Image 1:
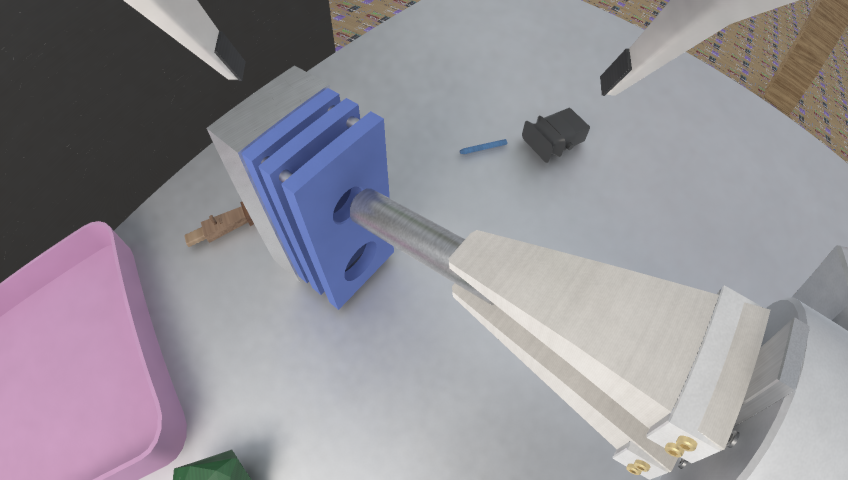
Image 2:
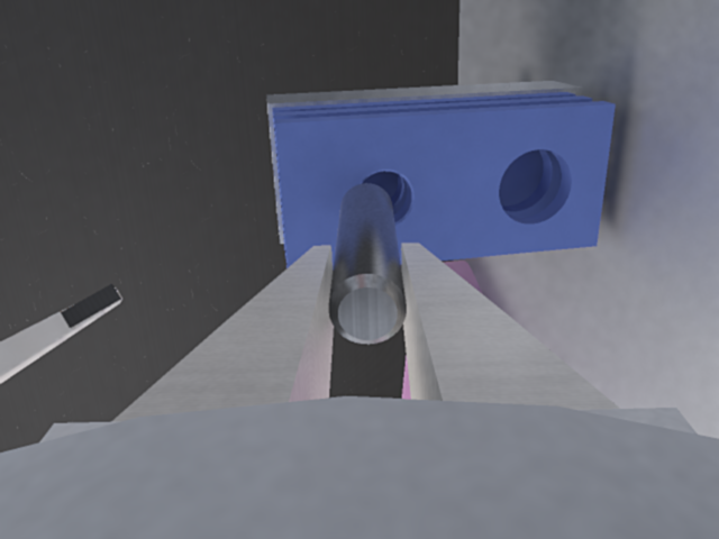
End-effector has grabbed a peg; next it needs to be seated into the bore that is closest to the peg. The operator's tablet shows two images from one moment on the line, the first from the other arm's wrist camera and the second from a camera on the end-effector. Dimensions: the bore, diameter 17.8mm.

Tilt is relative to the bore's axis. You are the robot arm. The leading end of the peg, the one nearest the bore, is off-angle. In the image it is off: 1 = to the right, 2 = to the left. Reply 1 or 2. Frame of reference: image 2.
1

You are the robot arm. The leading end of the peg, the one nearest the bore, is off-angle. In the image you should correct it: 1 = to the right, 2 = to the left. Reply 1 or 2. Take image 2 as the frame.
2

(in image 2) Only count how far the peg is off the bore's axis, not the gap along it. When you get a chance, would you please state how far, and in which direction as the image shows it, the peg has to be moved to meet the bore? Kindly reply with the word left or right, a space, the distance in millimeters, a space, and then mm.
right 7.0 mm

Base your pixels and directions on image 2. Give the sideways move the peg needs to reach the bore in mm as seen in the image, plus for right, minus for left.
+7.0 mm

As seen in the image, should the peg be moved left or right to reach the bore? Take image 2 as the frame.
Right
